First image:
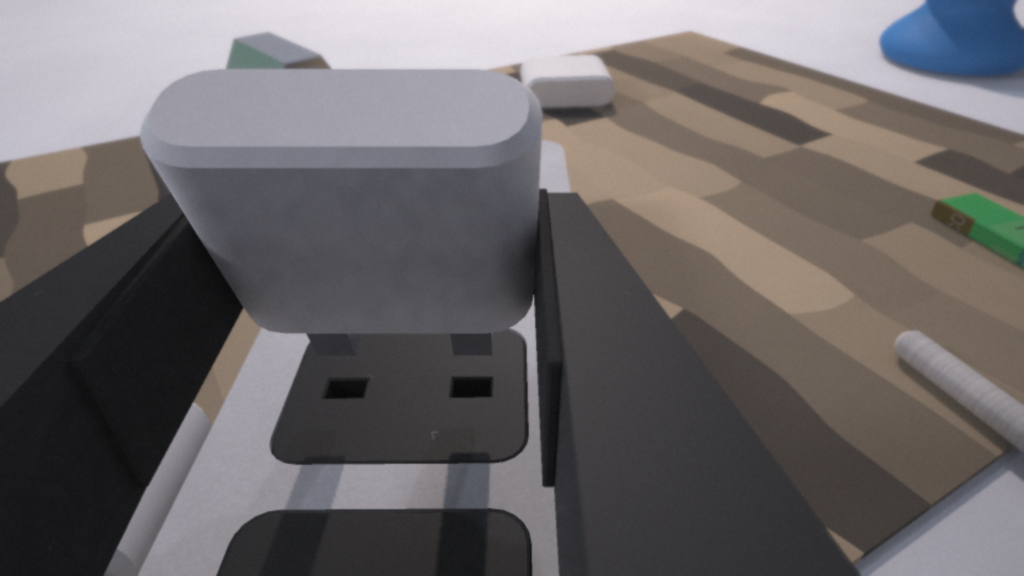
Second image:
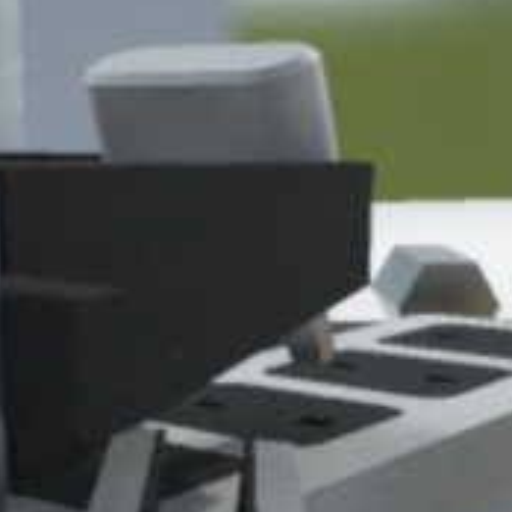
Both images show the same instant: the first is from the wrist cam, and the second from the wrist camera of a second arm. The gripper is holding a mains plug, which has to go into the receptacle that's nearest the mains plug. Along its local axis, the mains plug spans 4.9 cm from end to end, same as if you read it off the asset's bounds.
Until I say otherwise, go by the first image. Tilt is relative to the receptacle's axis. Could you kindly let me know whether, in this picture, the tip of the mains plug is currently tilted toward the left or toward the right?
The tip is tilted toward the right.
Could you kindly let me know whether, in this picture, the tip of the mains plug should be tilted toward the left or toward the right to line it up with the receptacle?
The tip should be tilted toward the left.
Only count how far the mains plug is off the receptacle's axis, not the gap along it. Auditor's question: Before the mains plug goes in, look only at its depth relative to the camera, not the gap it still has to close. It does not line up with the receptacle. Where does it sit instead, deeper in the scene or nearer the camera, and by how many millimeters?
Nearer the camera, 1 mm
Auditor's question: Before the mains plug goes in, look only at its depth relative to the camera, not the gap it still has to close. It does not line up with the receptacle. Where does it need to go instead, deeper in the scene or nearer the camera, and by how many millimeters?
Deeper in the scene, 1 mm
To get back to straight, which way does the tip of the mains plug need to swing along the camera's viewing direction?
Toward the camera
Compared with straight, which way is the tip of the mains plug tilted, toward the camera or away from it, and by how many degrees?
Away from the camera, 19.7°
